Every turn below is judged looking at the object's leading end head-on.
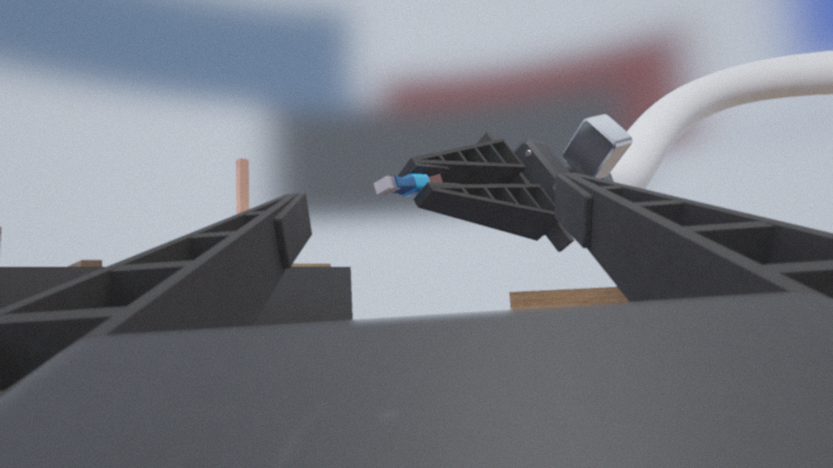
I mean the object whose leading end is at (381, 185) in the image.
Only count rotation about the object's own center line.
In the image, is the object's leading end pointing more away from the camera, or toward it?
toward
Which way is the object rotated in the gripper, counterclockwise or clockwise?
clockwise
